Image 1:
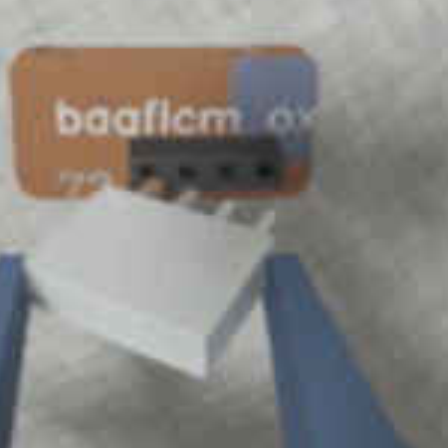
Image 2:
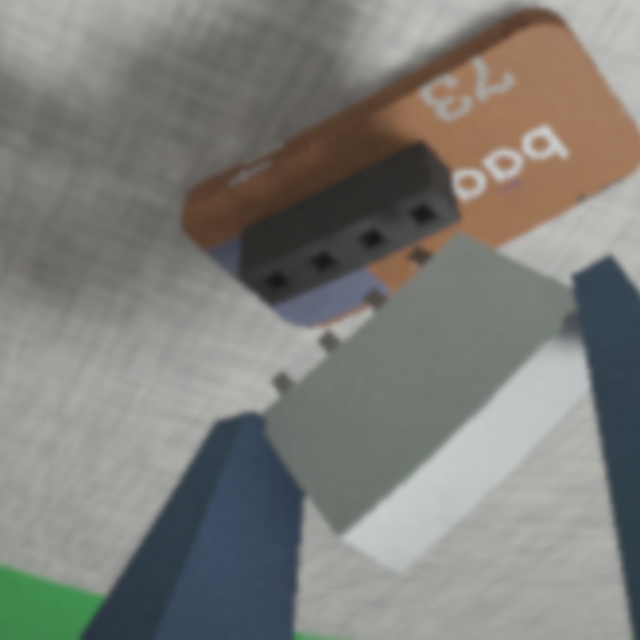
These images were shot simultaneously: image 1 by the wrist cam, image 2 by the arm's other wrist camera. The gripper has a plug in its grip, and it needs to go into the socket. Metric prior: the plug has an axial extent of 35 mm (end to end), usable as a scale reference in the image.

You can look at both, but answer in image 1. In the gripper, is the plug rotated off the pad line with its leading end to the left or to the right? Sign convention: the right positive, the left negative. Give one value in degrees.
+31

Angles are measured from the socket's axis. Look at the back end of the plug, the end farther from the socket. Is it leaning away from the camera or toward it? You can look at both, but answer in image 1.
Away

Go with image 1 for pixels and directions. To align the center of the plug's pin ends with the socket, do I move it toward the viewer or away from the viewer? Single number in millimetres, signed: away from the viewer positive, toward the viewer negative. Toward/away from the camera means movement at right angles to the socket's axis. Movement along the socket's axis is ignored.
0

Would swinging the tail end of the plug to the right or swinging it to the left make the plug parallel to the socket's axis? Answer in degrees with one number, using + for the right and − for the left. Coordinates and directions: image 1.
+33

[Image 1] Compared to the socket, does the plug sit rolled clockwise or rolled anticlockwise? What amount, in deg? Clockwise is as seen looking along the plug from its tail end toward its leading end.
0 deg
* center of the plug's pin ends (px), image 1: (212, 200)
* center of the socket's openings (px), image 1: (207, 173)
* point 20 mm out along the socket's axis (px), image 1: (216, 219)
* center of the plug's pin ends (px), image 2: (350, 319)
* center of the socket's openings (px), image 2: (347, 252)
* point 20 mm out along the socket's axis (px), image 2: (353, 363)
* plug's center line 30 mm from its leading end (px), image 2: (467, 420)
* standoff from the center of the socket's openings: 13 mm
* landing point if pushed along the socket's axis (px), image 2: (347, 252)
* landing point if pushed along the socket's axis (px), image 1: (207, 173)
